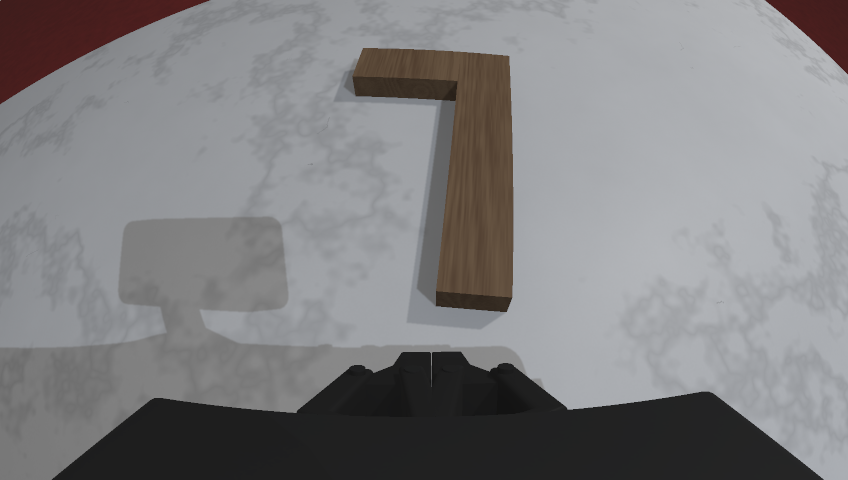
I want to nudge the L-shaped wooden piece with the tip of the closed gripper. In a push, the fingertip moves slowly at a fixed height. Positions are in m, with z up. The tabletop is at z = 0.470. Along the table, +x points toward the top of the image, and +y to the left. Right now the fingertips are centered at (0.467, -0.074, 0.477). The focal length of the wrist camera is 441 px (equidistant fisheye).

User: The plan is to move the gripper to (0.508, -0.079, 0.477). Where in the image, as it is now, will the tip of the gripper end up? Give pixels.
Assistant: (445, 263)

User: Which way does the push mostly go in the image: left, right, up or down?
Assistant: up

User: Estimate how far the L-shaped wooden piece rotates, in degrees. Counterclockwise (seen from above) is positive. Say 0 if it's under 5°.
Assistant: 0

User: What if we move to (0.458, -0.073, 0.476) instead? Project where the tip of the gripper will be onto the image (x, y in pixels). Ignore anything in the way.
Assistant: (429, 403)
